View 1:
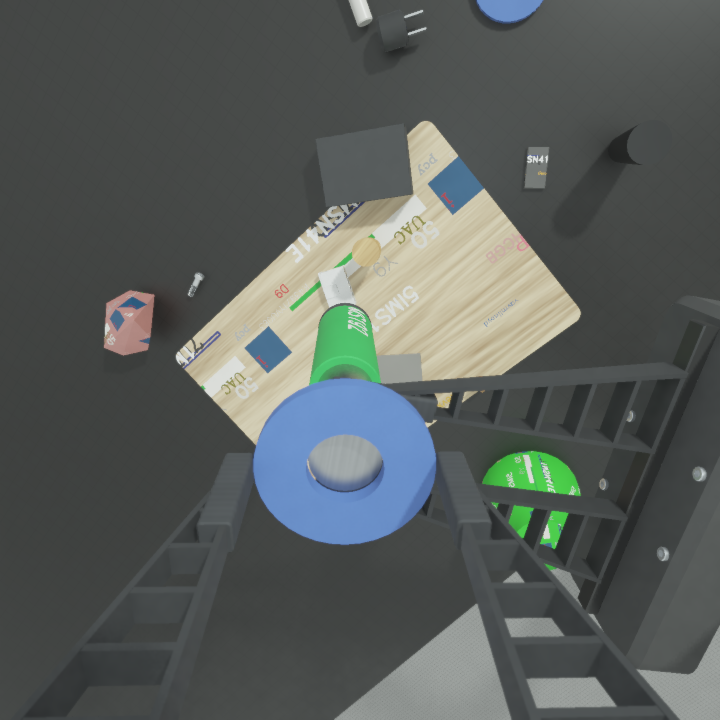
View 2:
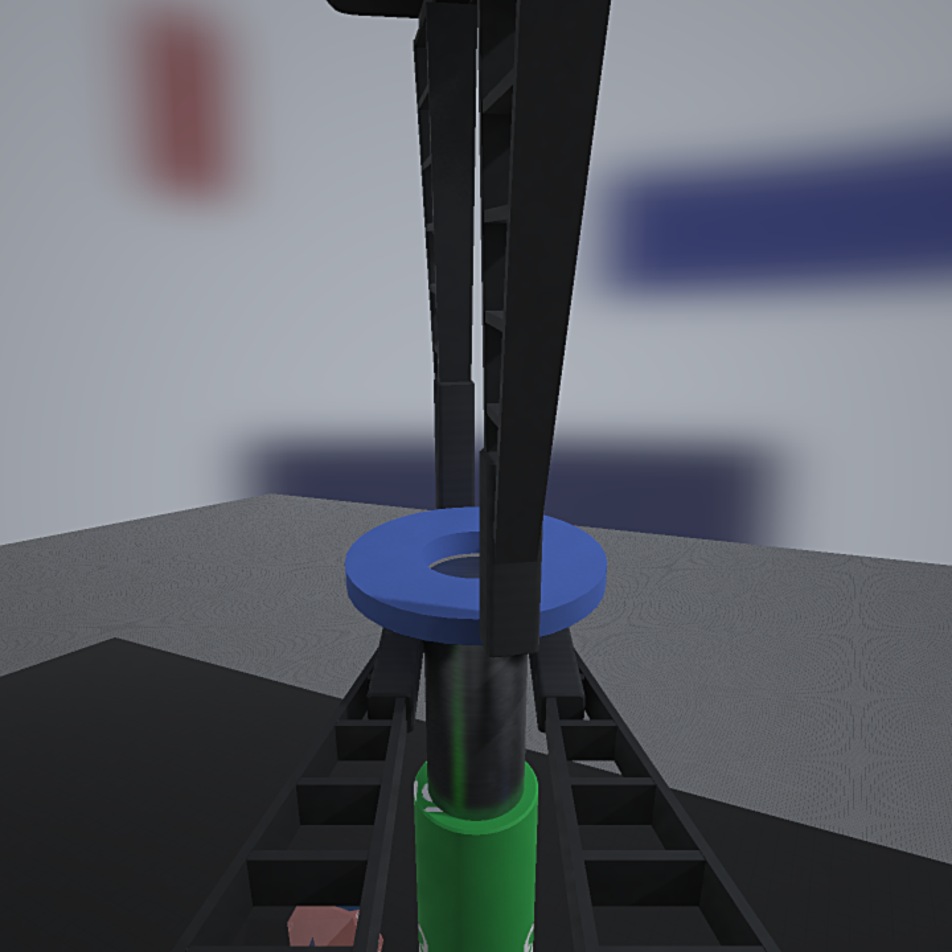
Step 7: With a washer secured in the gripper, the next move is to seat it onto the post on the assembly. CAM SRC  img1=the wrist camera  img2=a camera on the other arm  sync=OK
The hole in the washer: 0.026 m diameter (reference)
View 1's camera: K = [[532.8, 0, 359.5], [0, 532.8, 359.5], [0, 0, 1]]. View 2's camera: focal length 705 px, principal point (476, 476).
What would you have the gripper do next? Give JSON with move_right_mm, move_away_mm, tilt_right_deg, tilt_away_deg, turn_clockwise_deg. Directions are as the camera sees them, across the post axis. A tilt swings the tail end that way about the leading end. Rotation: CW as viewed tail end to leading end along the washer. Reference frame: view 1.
{"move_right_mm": 0.0, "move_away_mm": 0.0, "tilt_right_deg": 0, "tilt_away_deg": 0, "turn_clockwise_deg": 0}
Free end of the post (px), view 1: (345, 459)
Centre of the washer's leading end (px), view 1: (345, 460)
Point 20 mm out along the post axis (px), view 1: (345, 492)
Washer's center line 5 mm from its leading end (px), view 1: (345, 467)
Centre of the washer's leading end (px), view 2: (475, 576)
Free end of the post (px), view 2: (476, 579)
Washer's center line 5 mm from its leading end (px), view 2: (475, 557)
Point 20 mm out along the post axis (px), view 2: (476, 500)
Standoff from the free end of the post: 1 mm
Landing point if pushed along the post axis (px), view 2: (475, 579)
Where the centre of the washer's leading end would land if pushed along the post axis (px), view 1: (345, 459)
